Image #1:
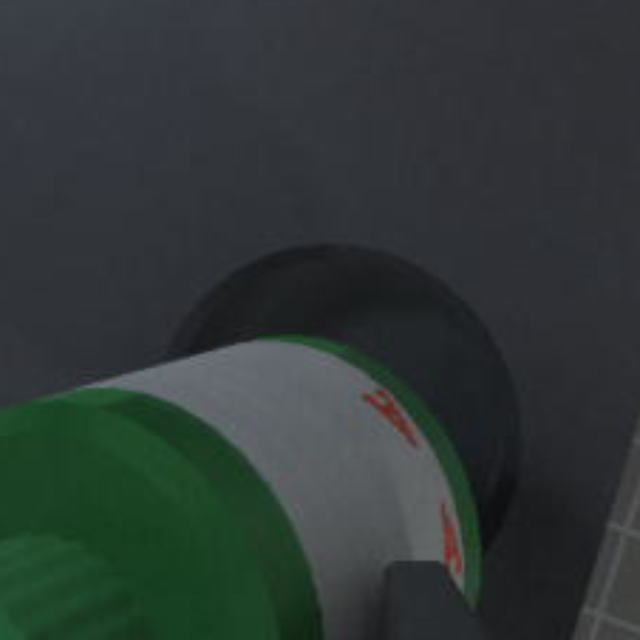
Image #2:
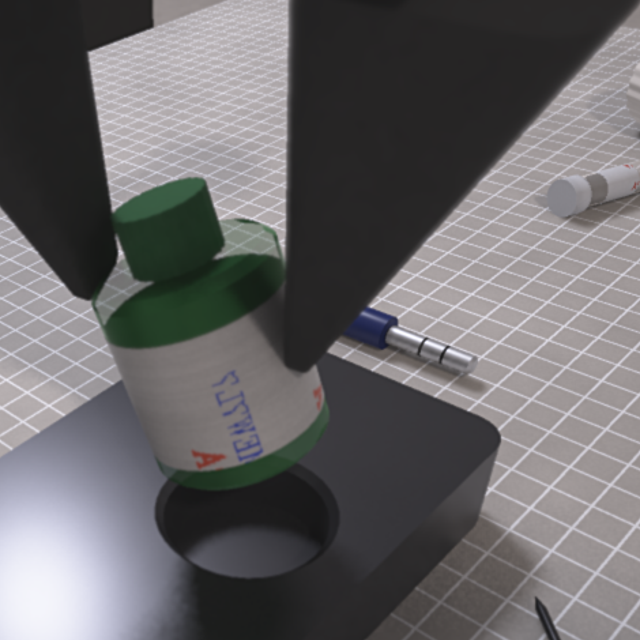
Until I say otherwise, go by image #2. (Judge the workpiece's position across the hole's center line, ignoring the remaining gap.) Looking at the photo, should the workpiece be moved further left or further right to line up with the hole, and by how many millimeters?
Further right, 1.2 mm
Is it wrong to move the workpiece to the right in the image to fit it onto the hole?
No
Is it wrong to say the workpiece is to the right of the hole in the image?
Yes
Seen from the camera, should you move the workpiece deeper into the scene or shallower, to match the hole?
Deeper
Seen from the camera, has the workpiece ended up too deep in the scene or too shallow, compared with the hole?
Too shallow
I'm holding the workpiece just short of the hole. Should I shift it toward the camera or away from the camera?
I should shift it away from the camera.
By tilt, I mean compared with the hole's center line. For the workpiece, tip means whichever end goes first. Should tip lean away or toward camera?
away
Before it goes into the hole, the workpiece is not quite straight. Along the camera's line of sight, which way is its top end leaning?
Away from the camera
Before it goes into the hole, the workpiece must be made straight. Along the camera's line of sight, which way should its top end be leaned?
Toward the camera
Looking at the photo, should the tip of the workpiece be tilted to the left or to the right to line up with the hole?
To the left.
